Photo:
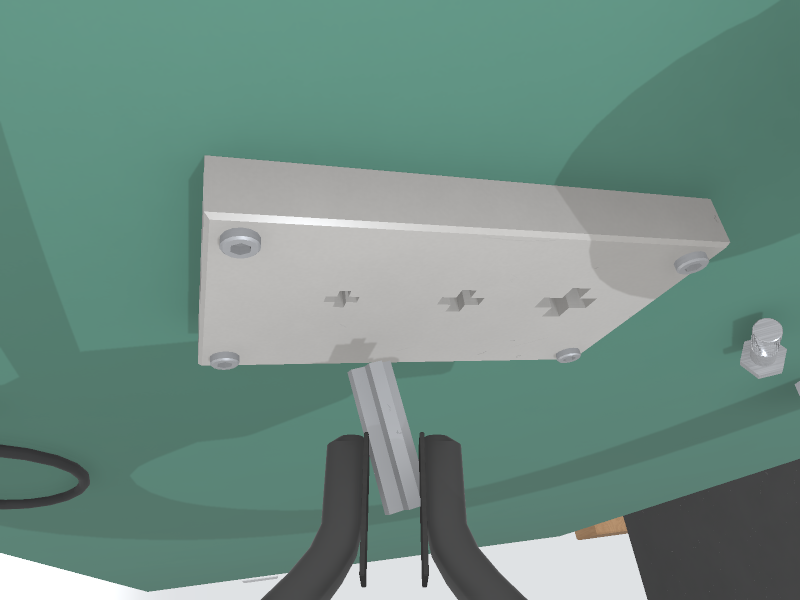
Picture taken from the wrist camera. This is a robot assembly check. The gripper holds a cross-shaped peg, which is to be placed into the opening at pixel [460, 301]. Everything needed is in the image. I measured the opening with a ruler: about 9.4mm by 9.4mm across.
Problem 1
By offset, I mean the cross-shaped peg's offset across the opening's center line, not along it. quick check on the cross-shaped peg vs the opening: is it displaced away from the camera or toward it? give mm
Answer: away from the camera, 10.7 mm

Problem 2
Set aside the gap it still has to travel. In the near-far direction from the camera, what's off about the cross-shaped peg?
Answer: It's too far from the camera.

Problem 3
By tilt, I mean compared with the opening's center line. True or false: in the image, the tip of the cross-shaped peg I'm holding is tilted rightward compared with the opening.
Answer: False

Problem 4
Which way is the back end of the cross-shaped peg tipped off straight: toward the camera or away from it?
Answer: The back end is tipped away from the camera.

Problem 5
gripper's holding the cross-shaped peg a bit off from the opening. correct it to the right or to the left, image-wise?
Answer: to the right

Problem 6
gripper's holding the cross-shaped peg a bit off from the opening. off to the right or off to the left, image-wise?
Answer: to the left
